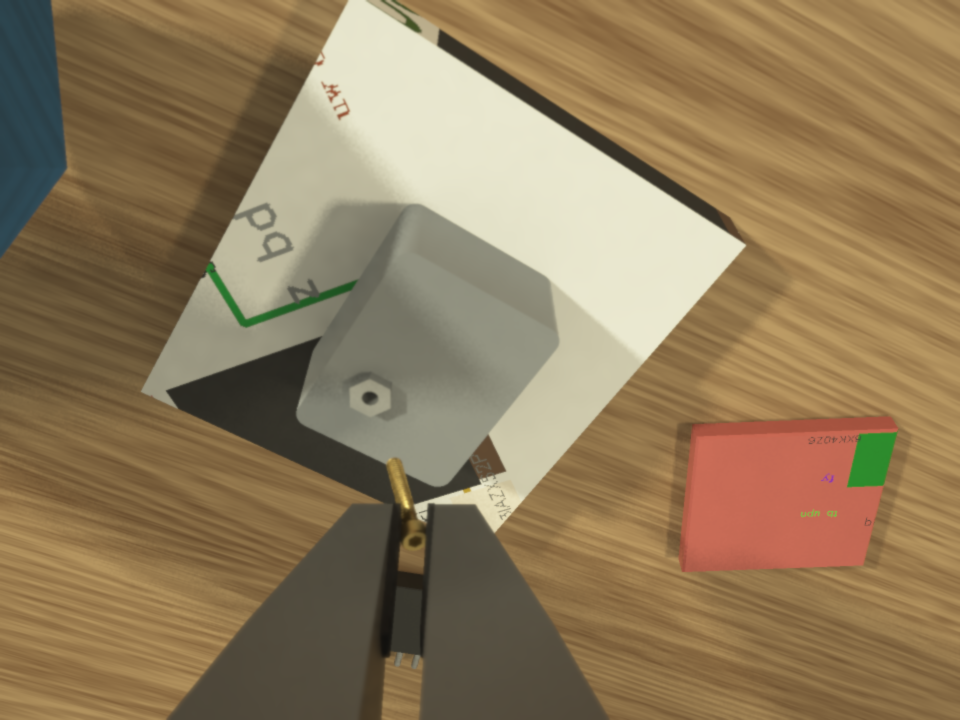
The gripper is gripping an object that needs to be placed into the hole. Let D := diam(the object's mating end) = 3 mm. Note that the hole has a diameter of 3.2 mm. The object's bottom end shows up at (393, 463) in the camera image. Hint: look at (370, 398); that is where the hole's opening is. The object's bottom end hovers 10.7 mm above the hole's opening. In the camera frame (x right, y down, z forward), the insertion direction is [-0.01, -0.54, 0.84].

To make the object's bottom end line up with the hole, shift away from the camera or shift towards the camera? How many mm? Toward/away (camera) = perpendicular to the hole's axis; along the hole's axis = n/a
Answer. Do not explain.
6 mm towards
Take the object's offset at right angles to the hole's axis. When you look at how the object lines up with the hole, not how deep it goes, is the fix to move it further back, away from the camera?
No
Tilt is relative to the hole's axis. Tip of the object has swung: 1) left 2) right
1
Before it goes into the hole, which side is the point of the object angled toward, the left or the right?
It's angled toward the left.
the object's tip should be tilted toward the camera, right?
yes
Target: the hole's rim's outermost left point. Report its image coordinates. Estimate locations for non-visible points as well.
(361, 397)
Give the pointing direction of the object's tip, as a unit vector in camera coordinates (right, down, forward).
[-0.24, -0.52, 0.82]
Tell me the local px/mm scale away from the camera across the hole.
4.3
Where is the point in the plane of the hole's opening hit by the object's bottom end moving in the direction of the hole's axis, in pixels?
(397, 428)
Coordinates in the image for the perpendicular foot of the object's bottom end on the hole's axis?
(364, 432)
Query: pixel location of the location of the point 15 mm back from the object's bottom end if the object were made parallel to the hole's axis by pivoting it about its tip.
(387, 519)
